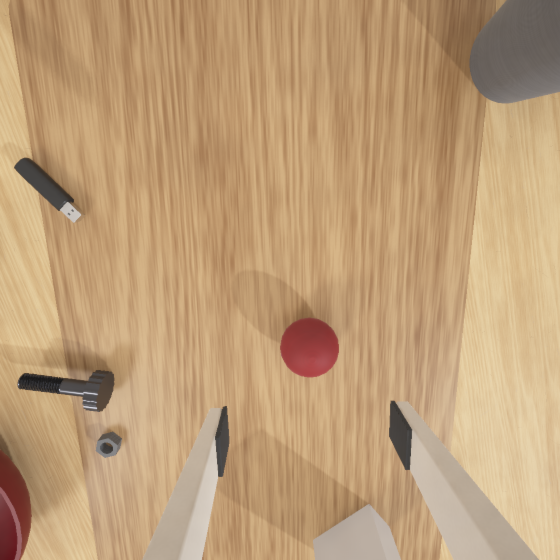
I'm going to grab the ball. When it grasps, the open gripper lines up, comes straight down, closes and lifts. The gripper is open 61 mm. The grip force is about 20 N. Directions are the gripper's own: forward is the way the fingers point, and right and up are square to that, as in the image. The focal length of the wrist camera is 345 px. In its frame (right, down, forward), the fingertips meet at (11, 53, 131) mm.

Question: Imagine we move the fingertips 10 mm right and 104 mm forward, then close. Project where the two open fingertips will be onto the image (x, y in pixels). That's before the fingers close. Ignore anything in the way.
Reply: (264, 327) and (354, 324)

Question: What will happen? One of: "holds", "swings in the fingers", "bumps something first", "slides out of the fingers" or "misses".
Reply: slides out of the fingers

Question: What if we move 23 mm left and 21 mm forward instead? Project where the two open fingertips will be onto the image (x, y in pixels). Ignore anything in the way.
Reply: (181, 395) and (320, 390)

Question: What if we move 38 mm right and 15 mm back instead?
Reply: (336, 448) and (517, 441)

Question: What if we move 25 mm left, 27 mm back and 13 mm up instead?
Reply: (129, 443) and (335, 436)
